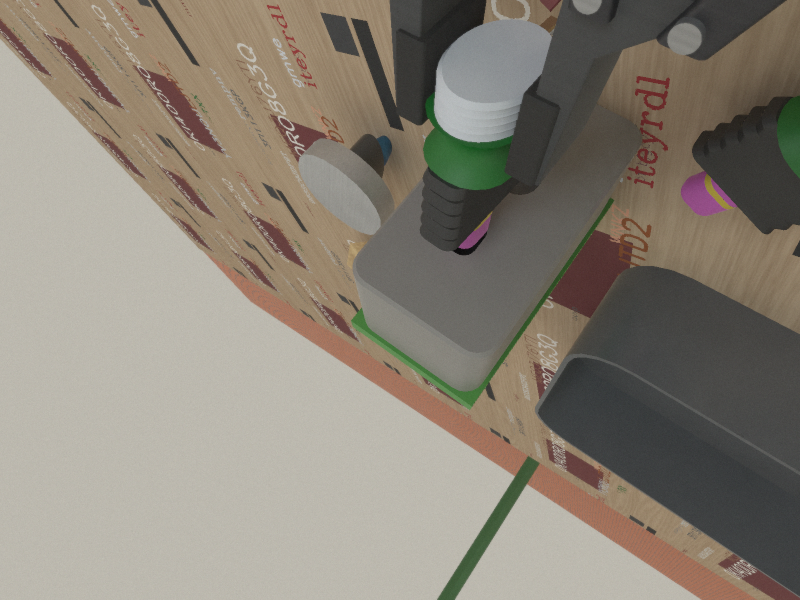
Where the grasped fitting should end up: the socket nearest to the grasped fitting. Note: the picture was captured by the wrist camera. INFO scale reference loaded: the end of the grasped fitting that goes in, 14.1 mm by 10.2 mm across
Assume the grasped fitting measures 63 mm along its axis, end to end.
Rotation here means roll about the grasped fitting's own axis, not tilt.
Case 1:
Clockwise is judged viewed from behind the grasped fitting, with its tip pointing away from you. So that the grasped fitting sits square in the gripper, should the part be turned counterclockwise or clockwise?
counterclockwise
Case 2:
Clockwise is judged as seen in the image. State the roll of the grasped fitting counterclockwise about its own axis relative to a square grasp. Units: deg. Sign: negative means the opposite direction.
-3.1
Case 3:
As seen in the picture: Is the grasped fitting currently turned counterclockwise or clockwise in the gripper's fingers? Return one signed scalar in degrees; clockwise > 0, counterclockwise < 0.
3.1
